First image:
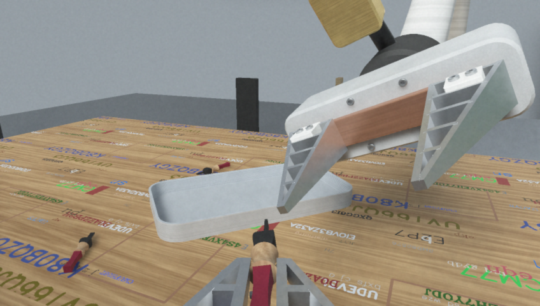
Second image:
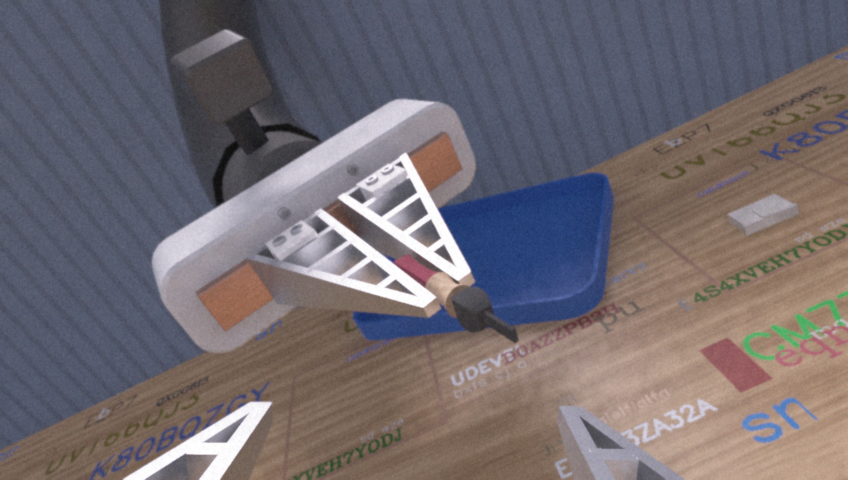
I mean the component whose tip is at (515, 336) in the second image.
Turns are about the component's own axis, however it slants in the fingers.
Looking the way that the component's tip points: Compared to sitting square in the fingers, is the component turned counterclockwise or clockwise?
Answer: Counterclockwise
